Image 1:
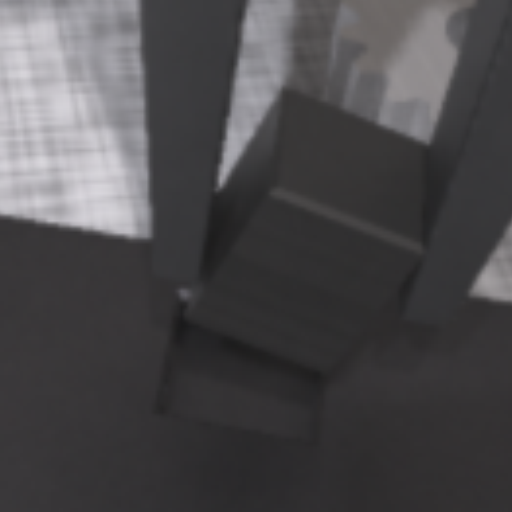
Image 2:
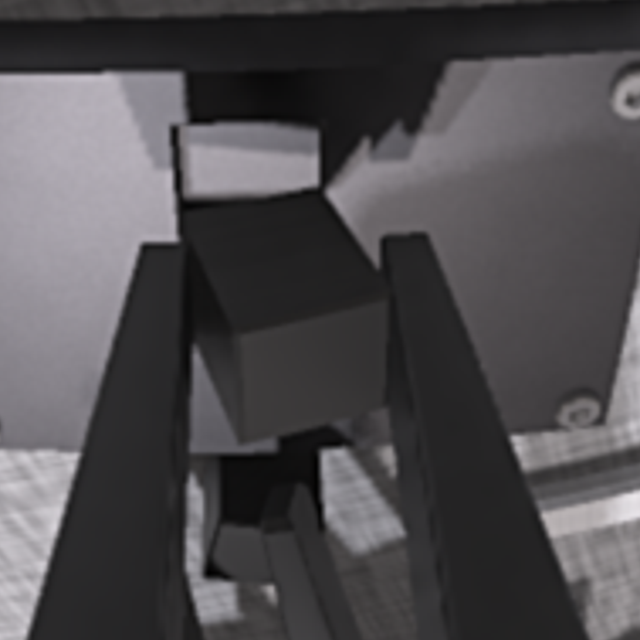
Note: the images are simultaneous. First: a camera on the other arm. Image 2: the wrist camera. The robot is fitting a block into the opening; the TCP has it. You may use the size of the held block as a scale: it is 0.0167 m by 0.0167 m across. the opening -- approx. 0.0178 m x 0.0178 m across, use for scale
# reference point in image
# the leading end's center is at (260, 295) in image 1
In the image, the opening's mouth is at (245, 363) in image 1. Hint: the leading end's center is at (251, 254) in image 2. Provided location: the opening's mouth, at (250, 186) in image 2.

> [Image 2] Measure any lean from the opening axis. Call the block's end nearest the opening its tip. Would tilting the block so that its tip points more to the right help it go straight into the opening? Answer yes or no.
yes

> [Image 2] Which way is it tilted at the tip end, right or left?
left
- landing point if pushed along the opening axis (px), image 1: (245, 365)
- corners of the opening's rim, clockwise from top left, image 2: (175, 129), (321, 125), (320, 238), (183, 242)
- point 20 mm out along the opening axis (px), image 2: (252, 291)
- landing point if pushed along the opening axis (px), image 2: (250, 187)
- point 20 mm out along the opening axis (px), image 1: (269, 254)
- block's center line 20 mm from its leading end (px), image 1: (344, 177)

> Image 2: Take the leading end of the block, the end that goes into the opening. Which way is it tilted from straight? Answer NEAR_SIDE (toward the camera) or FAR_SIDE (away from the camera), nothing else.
FAR_SIDE

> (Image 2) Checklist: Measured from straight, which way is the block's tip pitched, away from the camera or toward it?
The tip is pitched 3.6° away from the camera.
